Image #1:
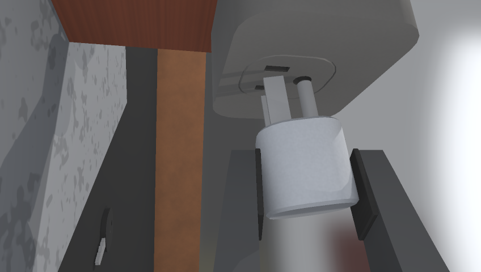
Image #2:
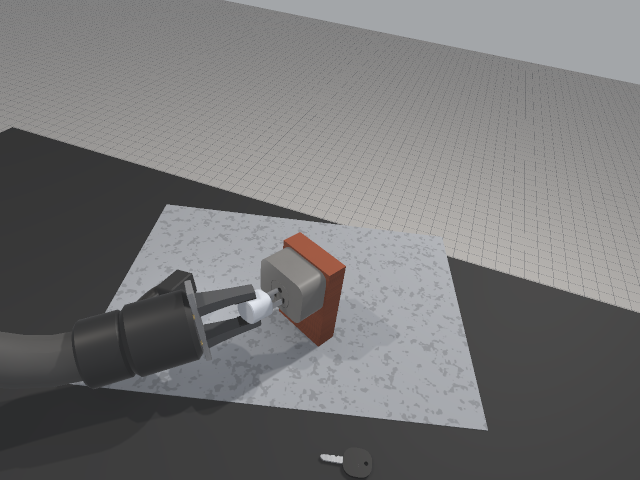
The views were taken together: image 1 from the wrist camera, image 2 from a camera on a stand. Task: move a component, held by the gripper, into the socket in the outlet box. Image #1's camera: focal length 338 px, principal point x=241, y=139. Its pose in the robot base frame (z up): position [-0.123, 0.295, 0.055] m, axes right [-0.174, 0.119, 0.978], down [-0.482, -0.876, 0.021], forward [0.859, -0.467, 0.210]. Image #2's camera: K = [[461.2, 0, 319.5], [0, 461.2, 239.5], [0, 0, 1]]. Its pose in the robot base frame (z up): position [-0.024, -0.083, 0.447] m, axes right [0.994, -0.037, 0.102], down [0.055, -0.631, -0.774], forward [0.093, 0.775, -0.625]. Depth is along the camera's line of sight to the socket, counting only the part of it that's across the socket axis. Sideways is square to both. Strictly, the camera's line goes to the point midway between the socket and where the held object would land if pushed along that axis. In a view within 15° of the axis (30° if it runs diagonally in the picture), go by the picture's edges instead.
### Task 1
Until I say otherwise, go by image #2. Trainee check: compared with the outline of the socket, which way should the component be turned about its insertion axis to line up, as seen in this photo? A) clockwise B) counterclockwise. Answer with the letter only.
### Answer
A
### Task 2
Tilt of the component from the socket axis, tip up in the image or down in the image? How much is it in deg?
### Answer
down, 3°
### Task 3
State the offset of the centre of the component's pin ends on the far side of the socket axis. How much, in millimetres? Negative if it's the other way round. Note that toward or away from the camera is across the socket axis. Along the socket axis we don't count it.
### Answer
0.8
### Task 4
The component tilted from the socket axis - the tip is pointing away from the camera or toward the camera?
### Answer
away
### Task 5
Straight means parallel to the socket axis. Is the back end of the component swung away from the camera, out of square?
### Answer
No
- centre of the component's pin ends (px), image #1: x=286, y=84
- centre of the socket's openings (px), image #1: x=285, y=79
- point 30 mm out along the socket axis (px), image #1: x=295, y=165
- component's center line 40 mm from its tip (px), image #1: x=309, y=204
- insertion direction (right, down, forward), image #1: [-0.05, -0.94, 0.33]
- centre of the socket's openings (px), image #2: x=279, y=294
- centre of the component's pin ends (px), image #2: x=277, y=294
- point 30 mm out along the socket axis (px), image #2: x=257, y=307
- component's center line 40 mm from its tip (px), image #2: x=246, y=310
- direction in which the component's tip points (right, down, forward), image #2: [0.71, -0.32, 0.63]
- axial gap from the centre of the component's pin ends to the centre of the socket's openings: 2.3 mm
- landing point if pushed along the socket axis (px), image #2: x=279, y=293
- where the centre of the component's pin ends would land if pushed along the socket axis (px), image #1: x=285, y=78
